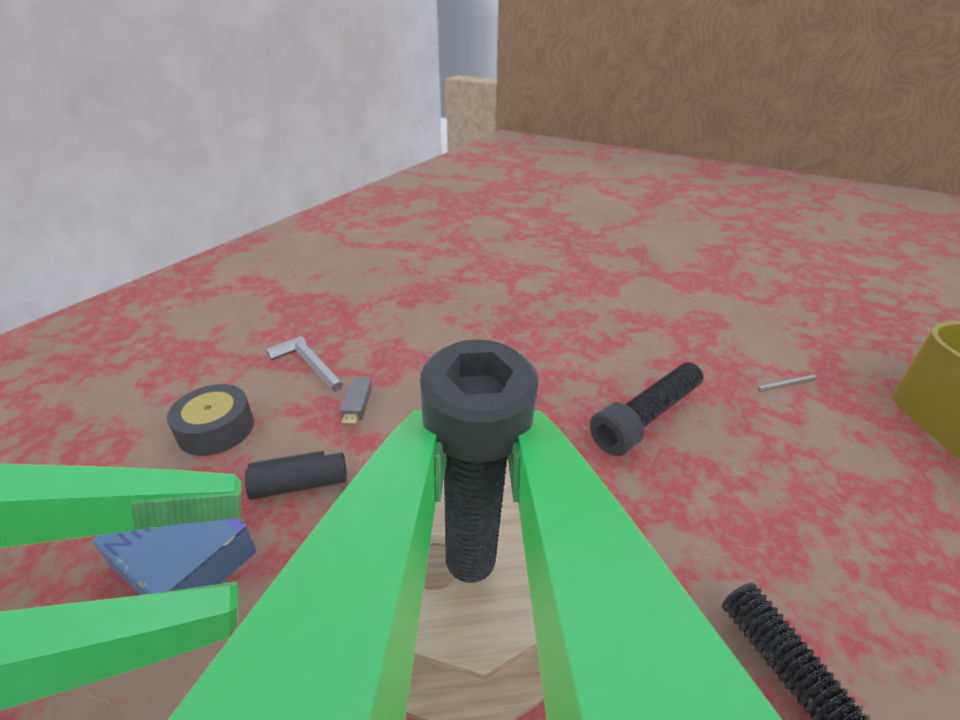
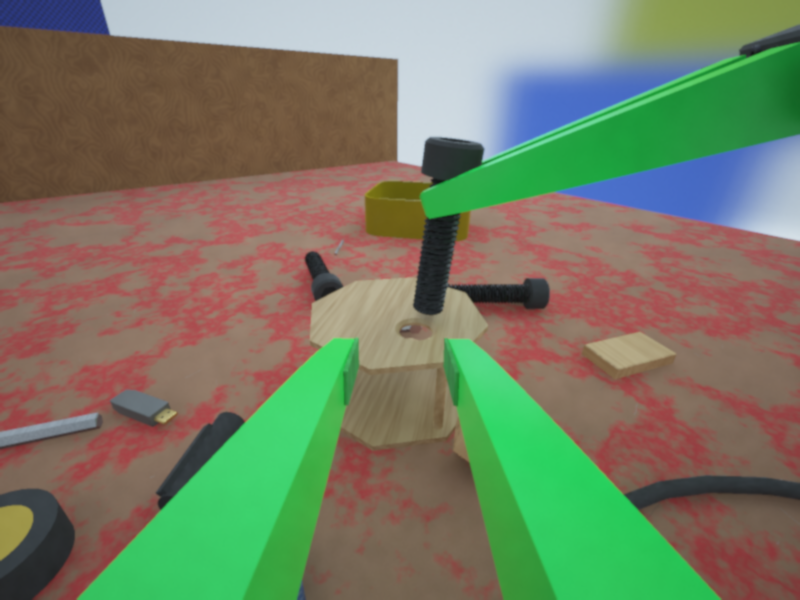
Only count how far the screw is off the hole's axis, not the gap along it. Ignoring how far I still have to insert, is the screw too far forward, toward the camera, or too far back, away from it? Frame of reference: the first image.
It's too far forward.
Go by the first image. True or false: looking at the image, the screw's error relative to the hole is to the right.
True
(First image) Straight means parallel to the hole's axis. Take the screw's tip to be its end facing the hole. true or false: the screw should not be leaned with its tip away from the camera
true
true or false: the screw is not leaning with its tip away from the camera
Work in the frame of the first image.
false
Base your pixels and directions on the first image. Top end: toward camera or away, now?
toward
